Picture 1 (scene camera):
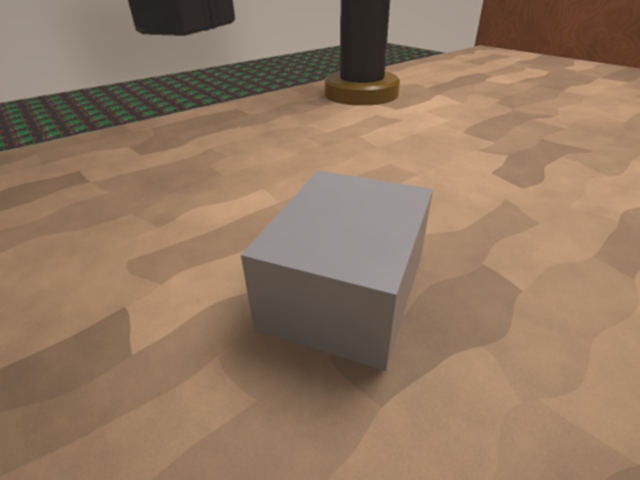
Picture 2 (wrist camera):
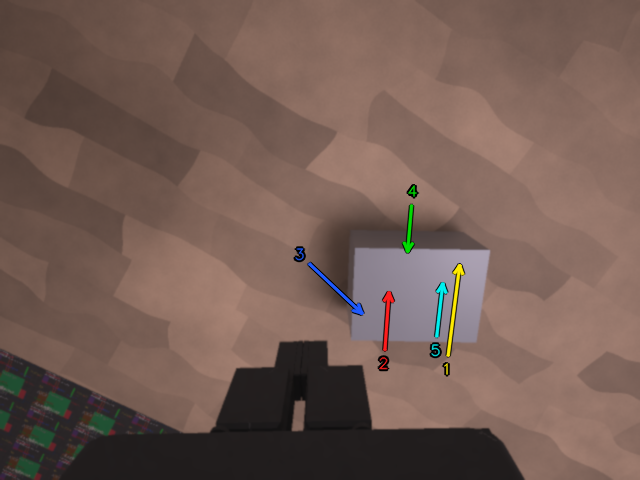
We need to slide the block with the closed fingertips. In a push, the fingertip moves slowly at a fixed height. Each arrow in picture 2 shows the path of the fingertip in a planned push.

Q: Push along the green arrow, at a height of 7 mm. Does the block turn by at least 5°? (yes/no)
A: no
